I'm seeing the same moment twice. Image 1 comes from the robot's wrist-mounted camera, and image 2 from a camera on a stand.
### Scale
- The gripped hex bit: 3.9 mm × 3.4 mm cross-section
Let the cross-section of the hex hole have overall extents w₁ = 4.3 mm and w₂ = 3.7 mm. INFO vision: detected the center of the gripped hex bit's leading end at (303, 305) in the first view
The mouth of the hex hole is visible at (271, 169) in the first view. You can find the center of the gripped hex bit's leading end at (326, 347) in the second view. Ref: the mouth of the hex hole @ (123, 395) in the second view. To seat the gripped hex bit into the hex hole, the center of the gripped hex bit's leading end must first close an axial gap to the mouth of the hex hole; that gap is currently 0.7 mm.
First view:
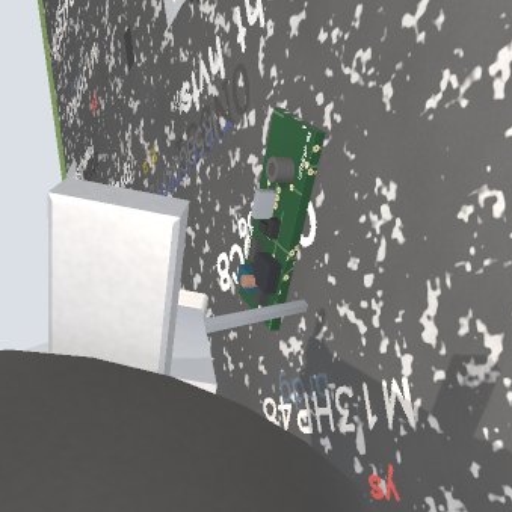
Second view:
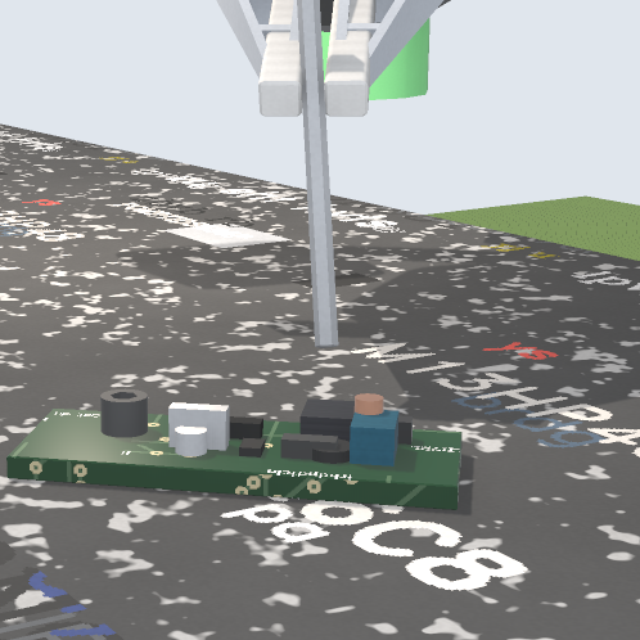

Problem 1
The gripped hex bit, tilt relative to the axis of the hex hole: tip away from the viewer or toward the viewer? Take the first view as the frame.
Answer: away
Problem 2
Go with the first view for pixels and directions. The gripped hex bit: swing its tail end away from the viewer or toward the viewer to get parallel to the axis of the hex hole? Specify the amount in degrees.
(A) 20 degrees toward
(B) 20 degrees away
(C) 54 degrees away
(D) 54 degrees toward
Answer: B
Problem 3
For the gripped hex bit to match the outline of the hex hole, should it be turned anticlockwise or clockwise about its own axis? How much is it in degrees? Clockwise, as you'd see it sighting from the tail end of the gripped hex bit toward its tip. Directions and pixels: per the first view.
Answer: Unclear from this view: somewhere between 25 degrees clockwise and 11 degrees anticlockwise. I'd look again from closer, or from another side.
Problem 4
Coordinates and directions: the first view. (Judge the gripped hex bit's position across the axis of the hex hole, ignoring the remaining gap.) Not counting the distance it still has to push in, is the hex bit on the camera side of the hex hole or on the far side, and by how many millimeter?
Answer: On the camera side, 19 mm.
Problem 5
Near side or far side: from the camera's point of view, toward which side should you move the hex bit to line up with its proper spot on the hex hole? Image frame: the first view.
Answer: Far side
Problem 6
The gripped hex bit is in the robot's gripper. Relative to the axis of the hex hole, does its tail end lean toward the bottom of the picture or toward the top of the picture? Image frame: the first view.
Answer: down
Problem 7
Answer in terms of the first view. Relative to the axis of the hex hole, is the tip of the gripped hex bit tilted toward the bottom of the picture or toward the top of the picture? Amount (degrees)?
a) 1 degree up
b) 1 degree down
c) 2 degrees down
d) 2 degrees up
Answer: d
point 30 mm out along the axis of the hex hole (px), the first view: (175, 163)
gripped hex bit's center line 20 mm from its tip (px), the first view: (255, 315)
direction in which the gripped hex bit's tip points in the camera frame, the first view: [0.62, -0.19, 0.76]
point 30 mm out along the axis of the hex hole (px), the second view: (121, 202)
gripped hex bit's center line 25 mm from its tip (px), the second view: (319, 201)
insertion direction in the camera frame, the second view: [0.03, 0.97, 0.24]
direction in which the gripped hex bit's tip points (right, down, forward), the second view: [0.03, 0.99, -0.10]
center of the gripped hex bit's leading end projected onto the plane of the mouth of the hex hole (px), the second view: (326, 351)
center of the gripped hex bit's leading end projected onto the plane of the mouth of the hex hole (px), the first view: (305, 305)
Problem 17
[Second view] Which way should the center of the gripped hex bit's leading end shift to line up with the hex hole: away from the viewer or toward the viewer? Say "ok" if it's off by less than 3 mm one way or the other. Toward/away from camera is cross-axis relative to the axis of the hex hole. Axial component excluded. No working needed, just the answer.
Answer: toward
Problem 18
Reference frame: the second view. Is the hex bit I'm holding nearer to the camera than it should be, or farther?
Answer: It's farther than it should be.
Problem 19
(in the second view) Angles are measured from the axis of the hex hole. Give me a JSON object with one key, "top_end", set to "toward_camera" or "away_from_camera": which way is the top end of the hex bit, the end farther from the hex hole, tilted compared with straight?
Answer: {"top_end": "away_from_camera"}
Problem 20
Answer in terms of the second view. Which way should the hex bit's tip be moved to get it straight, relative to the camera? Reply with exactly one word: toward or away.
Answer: away
